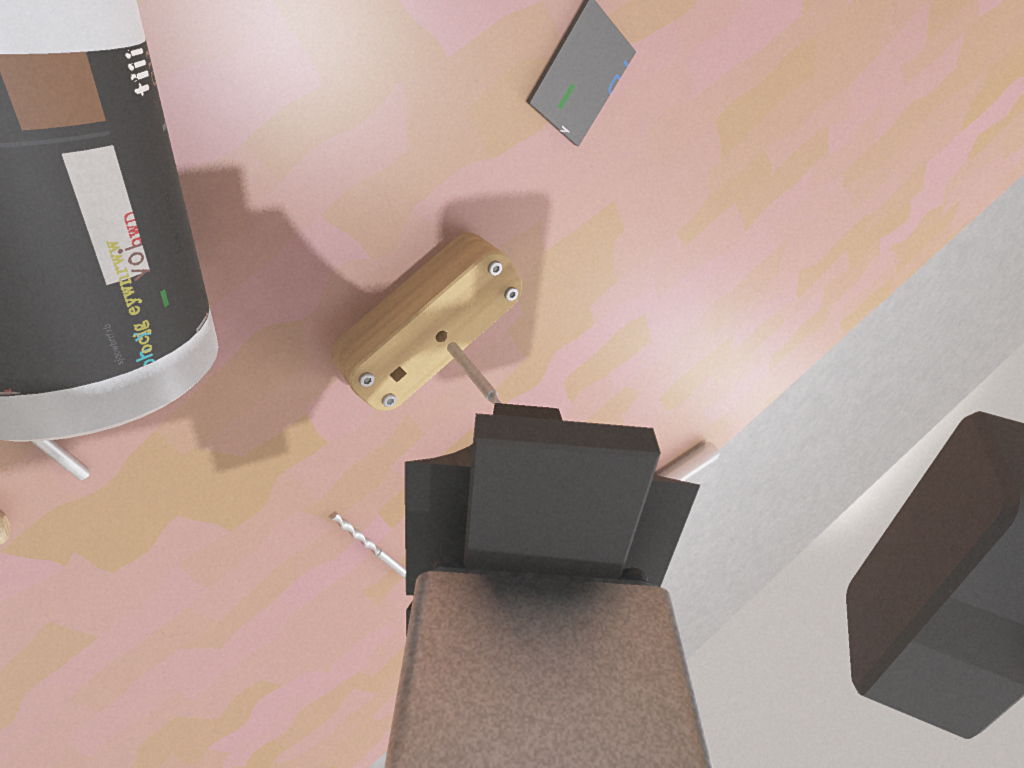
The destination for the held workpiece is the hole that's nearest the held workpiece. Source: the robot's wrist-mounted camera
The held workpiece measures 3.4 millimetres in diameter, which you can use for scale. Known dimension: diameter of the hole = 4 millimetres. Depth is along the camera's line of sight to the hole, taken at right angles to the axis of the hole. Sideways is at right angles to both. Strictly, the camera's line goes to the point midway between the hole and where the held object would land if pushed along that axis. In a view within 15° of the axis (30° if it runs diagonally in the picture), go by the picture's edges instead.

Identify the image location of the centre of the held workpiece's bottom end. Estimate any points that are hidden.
x=451, y=346
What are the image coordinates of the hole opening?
x=441, y=336
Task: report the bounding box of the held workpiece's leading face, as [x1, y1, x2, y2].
[446, 341, 456, 351]
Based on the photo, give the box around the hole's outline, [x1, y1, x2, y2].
[435, 330, 447, 342]
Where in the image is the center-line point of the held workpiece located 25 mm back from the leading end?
x=489, y=392
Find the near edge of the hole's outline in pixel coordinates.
x=438, y=332
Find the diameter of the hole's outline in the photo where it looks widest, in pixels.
13 px
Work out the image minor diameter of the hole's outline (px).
10 px
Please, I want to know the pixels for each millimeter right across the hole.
3.3
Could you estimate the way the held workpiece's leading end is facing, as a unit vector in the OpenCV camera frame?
[-0.47, -0.53, 0.70]
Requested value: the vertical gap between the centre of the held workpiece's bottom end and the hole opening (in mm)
6.4 mm
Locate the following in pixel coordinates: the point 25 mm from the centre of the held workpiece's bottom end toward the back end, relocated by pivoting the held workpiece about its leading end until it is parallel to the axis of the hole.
x=493, y=391
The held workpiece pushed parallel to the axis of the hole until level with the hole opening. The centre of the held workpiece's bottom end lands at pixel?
x=442, y=336
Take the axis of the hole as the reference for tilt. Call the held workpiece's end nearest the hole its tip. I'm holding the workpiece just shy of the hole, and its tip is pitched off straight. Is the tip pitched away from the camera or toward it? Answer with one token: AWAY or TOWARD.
AWAY
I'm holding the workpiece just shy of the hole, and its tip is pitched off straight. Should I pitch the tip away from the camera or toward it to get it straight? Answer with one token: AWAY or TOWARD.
TOWARD
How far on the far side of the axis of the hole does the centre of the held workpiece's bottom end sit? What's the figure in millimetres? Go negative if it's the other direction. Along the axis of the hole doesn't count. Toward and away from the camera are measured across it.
0.1
